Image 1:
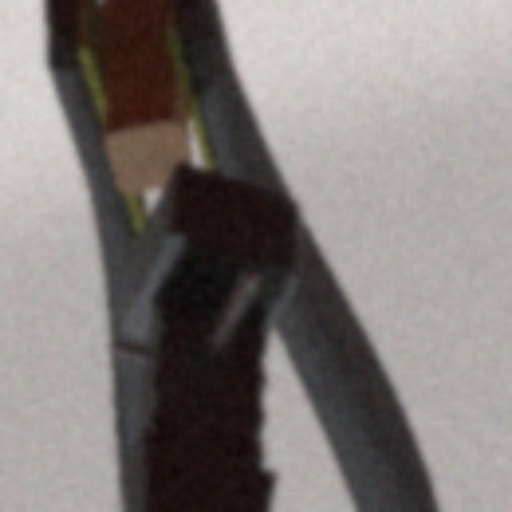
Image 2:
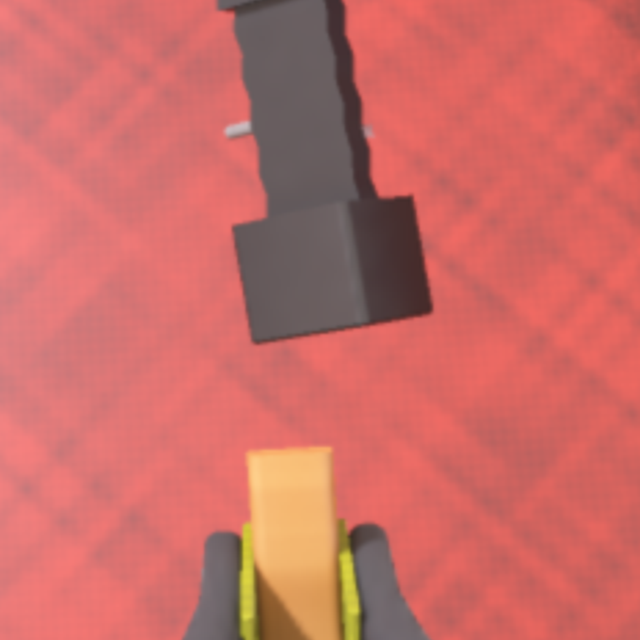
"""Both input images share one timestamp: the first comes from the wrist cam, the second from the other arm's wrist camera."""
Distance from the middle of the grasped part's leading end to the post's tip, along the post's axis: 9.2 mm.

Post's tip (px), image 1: [150, 158]
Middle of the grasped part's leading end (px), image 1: [215, 226]
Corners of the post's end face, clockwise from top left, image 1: [102, 135], [180, 119], [196, 181], [120, 197]
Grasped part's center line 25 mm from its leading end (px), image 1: [200, 459]
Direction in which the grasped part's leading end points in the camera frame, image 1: [0.03, -0.51, 0.86]
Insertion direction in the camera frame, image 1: [-0.08, -0.50, 0.86]
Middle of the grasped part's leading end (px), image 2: [343, 329]
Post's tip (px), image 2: [289, 451]
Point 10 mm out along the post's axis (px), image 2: [281, 322]
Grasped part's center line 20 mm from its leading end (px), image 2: [298, 73]
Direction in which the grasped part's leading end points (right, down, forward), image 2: [0.17, 0.99, -0.03]
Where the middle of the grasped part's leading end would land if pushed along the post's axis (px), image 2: [351, 449]
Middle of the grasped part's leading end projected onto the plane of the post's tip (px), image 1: [208, 158]
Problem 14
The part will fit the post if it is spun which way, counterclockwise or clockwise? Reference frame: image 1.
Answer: counterclockwise
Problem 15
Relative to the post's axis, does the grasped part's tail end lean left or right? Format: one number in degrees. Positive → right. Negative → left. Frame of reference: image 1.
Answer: -6.1
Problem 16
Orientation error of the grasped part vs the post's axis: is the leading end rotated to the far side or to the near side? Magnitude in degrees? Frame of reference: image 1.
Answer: Near side, 0.5°
